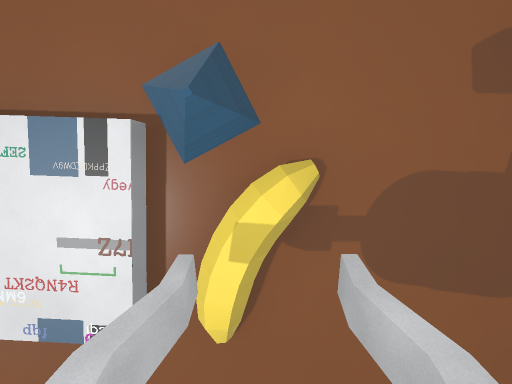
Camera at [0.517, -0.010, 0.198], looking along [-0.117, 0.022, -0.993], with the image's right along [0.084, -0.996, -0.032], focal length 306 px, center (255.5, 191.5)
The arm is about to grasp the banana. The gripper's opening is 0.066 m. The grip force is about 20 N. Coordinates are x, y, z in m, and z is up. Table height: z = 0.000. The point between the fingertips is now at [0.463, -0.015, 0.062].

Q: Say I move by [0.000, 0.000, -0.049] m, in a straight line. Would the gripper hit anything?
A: Yes

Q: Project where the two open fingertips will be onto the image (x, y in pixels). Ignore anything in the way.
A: [213, 244] and [320, 243]

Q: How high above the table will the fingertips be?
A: 0.013 m

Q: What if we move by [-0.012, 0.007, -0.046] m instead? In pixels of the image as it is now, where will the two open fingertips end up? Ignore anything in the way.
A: [199, 263] and [307, 262]

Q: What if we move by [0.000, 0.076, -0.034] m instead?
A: [79, 239] and [192, 239]

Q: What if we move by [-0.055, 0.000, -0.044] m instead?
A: [206, 331] and [312, 331]

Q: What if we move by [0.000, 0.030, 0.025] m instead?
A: [103, 292] and [275, 292]
